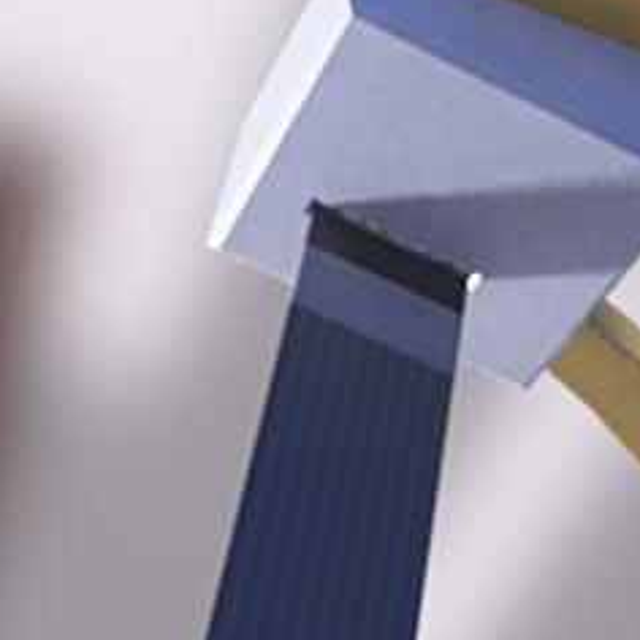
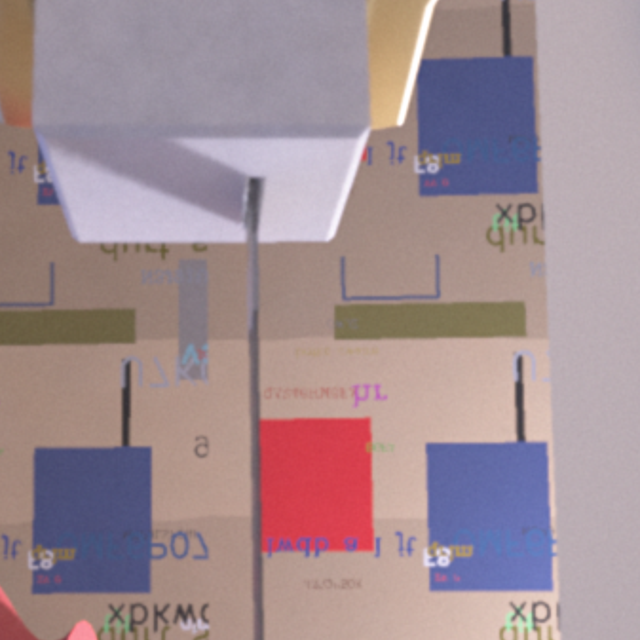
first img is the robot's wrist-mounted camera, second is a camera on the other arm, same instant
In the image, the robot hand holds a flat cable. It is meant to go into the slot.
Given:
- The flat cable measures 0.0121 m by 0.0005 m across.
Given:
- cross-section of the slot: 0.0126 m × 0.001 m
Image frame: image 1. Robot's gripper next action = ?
It's lined up and straight, so slide it straight in.
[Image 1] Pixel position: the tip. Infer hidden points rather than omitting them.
[391, 244]
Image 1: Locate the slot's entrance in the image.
[392, 244]
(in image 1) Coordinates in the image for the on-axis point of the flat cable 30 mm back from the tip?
[326, 578]
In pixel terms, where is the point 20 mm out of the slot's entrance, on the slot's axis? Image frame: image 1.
[352, 452]
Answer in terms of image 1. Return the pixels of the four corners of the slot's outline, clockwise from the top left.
[314, 201], [475, 277], [468, 286], [308, 211]
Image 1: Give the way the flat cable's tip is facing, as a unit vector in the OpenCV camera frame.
[0.17, -0.71, 0.68]
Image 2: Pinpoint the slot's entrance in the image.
[252, 204]
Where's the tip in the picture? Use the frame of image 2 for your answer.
[251, 206]
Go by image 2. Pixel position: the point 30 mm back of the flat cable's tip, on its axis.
[257, 586]
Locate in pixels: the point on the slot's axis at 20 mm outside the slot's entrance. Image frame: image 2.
[256, 451]
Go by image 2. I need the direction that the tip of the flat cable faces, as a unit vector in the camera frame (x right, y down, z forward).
[-0.02, -0.97, 0.24]
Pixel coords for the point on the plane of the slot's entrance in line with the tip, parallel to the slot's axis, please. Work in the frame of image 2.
[251, 204]
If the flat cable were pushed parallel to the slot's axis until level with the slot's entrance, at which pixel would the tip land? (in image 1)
[391, 243]
